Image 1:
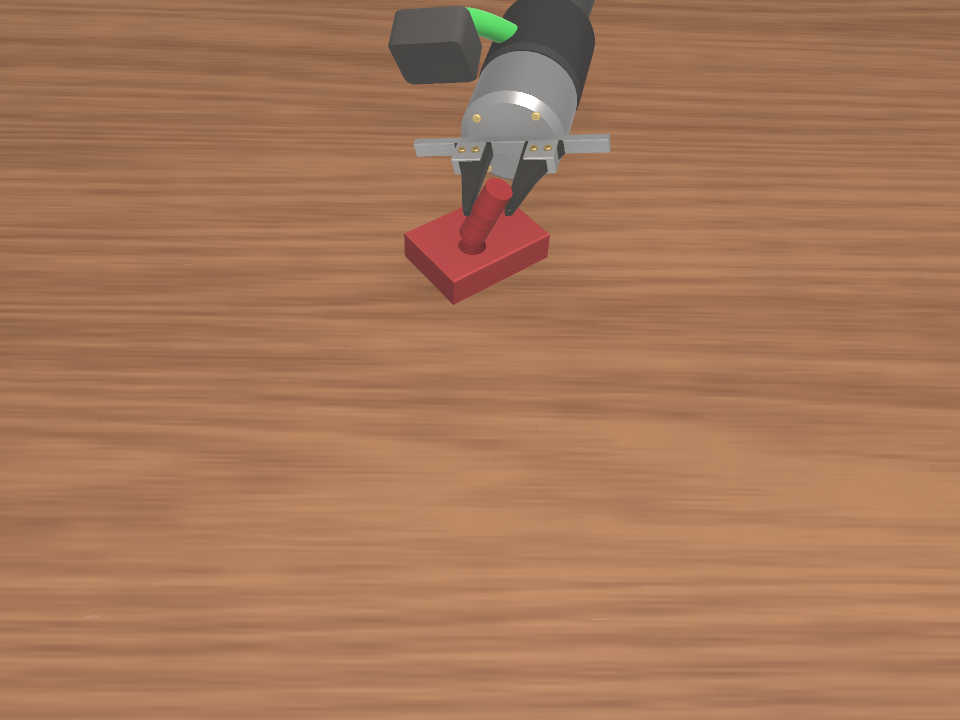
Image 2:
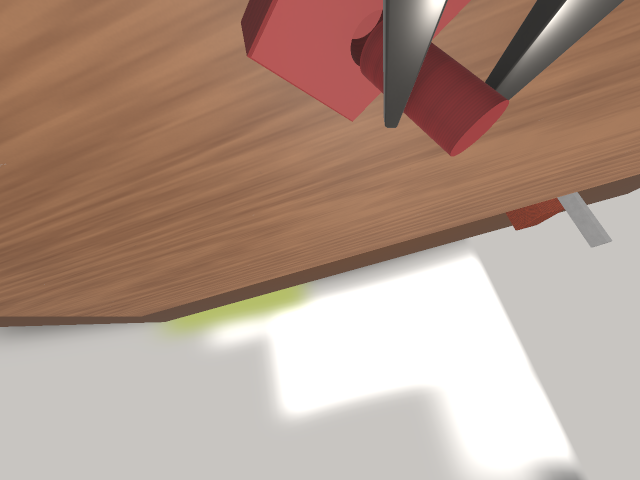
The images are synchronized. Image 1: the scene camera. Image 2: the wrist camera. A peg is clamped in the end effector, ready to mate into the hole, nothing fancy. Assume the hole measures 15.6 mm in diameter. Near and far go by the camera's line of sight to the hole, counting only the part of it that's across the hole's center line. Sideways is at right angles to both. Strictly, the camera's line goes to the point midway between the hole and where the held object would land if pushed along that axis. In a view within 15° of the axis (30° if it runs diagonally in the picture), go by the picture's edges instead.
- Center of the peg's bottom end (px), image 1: (472, 234)
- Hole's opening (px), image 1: (472, 245)
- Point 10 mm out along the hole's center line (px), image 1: (472, 231)
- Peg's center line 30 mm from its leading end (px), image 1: (493, 198)
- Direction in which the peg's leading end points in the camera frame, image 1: [-0.38, 0.54, 0.75]
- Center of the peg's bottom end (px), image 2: (381, 49)
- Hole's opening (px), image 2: (375, 41)
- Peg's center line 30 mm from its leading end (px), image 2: (455, 112)
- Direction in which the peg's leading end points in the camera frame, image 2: [-0.56, -0.78, 0.30]
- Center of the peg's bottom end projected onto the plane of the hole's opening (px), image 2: (374, 36)
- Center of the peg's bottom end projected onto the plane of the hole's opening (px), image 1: (471, 243)
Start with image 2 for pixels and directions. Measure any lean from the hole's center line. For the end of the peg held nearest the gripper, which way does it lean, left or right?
right
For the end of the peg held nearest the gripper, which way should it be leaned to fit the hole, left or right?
left
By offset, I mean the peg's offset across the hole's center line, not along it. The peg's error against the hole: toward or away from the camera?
Toward
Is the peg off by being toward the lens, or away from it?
Toward the lens, 2 mm.
